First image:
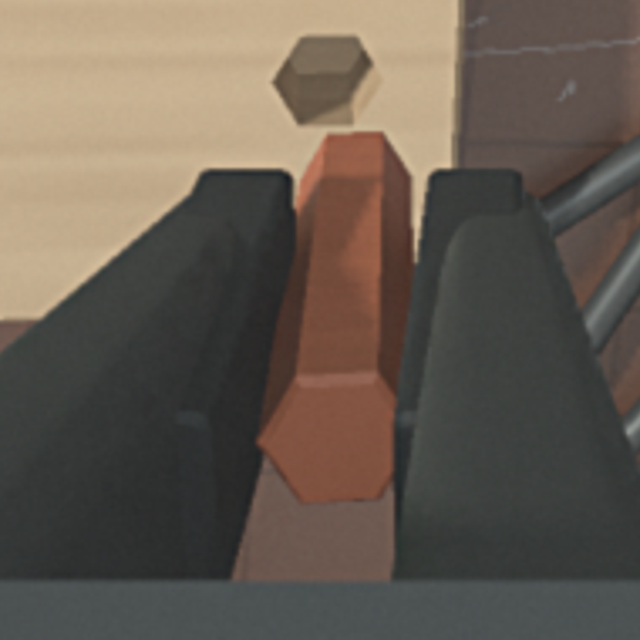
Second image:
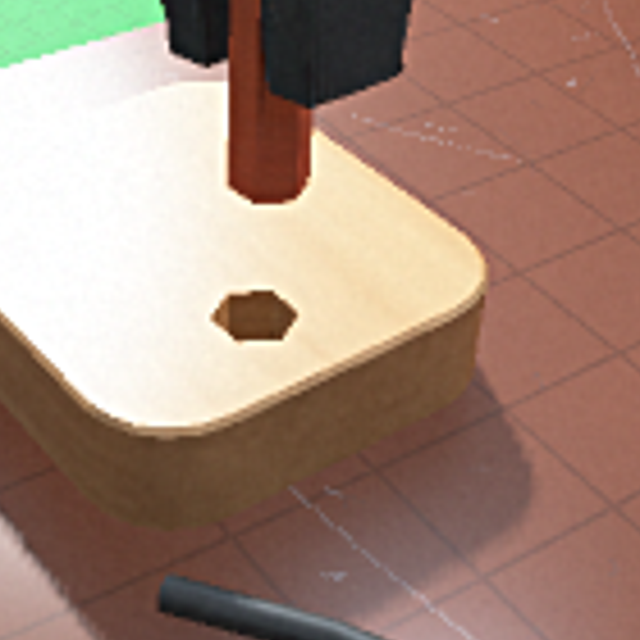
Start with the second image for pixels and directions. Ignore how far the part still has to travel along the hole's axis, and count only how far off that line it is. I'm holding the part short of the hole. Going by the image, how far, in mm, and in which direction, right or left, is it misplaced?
1.0 mm, right

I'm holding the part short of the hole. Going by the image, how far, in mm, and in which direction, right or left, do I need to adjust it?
1.0 mm, left

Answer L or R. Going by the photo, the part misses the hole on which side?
R

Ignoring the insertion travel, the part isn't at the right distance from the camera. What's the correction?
Move it farther from the camera.

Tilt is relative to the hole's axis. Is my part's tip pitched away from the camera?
No.

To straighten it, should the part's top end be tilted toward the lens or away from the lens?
Toward the lens, 6 degrees.

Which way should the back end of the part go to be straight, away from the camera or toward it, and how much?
Toward the camera, 6 degrees.
